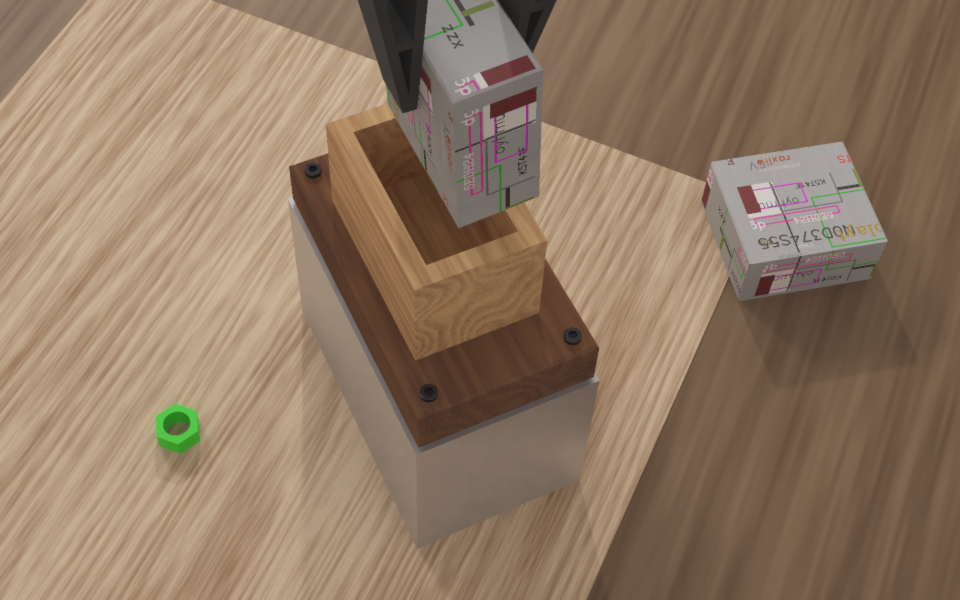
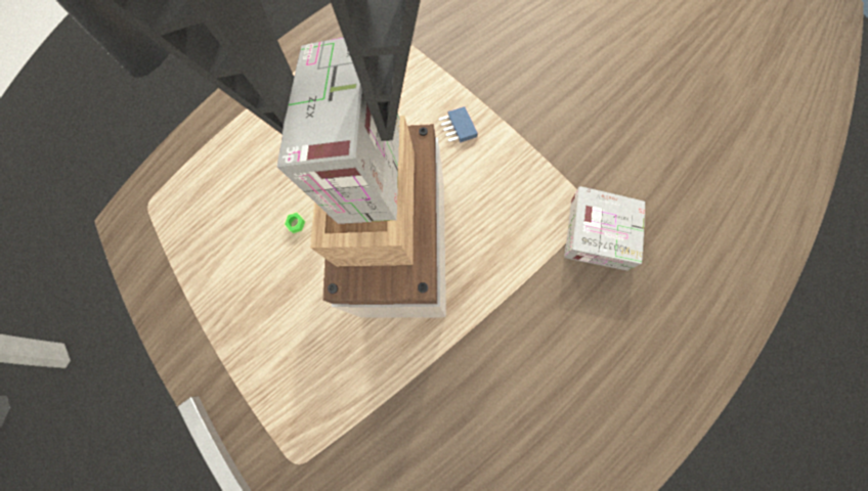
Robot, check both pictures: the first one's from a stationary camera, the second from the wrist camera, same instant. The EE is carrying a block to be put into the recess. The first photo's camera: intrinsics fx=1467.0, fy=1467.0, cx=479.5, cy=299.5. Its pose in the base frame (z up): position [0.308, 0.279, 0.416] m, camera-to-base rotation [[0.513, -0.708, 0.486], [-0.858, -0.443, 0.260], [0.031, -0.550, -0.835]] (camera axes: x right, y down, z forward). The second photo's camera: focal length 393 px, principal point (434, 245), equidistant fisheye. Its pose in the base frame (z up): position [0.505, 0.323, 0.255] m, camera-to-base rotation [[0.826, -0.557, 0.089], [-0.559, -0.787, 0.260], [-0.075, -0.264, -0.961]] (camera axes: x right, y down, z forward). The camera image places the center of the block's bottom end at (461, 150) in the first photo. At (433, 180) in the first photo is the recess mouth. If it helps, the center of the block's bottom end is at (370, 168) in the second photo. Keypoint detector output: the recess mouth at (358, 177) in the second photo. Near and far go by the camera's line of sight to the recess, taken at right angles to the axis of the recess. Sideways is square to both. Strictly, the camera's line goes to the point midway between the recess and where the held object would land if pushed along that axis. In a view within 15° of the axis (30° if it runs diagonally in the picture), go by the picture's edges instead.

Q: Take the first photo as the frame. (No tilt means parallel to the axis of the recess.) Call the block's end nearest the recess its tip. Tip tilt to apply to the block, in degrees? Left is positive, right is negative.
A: +3°
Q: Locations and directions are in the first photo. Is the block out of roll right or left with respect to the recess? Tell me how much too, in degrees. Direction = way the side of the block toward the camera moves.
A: 0°
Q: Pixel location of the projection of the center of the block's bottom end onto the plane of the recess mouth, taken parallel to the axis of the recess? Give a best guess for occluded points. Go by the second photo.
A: (375, 179)
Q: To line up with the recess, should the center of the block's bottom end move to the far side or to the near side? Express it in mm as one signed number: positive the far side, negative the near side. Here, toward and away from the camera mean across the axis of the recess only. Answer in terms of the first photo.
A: -2
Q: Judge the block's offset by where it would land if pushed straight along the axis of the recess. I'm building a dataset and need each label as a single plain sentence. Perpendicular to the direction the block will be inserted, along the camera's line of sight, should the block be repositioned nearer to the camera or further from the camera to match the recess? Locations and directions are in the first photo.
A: It should be repositioned nearer to the camera.
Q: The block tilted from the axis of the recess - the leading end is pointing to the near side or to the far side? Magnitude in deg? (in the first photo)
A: 1° to the far side
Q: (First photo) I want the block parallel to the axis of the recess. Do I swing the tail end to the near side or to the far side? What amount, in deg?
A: 1° to the far side
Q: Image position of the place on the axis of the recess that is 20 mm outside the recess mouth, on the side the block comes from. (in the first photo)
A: (434, 131)
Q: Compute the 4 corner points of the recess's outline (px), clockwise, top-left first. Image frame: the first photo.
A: (353, 132), (441, 102), (517, 231), (426, 265)
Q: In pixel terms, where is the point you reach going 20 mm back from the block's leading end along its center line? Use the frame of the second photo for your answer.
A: (354, 142)
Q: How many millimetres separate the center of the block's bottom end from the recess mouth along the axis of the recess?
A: 10 mm
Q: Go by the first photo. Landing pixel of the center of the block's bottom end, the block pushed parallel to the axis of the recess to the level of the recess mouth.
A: (461, 174)
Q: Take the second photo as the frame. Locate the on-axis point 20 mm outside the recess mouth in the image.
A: (344, 154)
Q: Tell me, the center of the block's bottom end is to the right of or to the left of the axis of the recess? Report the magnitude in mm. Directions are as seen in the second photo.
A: 6 mm right
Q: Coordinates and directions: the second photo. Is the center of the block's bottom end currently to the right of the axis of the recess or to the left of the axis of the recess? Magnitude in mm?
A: 6 mm right
